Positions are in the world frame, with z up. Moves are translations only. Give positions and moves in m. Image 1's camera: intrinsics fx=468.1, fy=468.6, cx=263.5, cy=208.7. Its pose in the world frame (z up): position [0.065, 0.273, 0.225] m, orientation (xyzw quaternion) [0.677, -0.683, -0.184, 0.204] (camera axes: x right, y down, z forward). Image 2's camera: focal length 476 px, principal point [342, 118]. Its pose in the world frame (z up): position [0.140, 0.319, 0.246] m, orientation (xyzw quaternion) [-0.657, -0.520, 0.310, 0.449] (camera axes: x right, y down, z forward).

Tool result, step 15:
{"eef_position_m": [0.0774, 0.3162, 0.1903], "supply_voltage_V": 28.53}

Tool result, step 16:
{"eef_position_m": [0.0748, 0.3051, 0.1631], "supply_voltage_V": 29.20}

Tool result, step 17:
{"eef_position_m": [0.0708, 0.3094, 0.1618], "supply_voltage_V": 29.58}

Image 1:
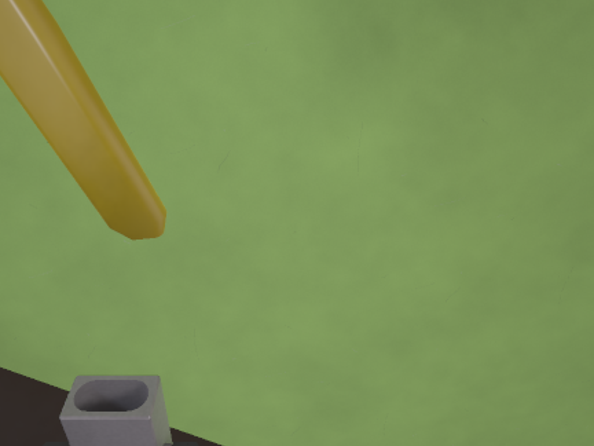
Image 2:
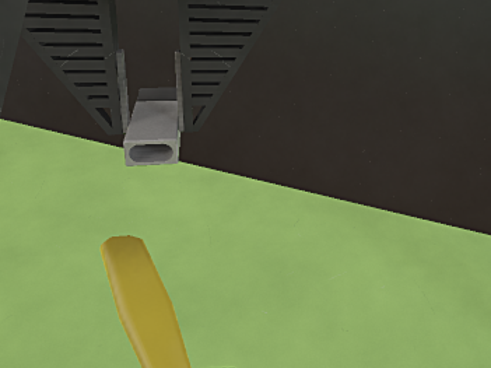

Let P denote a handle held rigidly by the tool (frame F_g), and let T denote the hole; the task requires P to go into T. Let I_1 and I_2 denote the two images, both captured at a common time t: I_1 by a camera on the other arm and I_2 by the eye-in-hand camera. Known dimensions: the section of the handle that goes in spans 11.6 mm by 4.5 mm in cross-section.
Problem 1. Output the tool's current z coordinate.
0.1618 m
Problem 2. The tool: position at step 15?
[0.0774, 0.3162, 0.1903]
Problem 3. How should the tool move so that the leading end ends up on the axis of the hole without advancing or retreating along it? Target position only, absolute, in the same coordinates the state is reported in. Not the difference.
[0.0706, 0.3170, 0.1758]
